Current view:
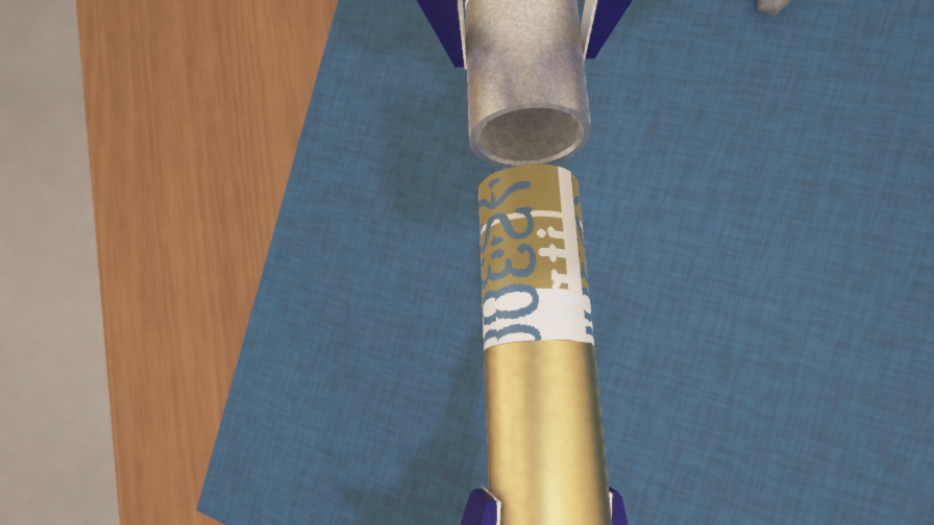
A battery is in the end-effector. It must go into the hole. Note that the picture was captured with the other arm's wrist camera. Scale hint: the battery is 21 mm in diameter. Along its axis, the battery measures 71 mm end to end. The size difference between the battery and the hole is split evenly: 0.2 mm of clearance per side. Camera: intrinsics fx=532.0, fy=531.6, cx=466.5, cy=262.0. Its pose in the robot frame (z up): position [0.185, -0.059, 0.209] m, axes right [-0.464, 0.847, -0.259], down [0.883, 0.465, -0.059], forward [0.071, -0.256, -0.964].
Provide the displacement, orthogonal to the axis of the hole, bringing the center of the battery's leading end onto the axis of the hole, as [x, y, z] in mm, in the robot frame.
[-1.2, 0.8, 2.0]
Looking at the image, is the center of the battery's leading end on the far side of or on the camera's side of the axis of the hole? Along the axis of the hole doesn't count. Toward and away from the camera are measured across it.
Far side
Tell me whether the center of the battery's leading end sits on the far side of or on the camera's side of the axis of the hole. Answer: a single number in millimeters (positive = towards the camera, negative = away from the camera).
-2.2
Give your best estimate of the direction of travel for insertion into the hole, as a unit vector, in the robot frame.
[-0.80, -0.54, -0.24]
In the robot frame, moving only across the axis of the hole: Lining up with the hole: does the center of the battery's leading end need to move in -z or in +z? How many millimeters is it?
2.0 mm +z
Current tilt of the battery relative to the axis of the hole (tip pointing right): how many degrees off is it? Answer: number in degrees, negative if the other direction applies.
0
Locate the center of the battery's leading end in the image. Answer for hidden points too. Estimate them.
(527, 186)
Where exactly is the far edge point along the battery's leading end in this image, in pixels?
(529, 206)
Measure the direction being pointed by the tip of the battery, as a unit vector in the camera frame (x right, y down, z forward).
[-0.02, -0.95, 0.31]
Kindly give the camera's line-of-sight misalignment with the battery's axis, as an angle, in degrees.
64
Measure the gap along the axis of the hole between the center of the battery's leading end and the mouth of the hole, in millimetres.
10.0
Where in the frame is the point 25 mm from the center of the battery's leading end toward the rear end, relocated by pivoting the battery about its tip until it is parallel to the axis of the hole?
(535, 300)
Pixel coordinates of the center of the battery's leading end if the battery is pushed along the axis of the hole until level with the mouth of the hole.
(524, 145)
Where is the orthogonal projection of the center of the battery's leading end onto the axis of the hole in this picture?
(532, 181)
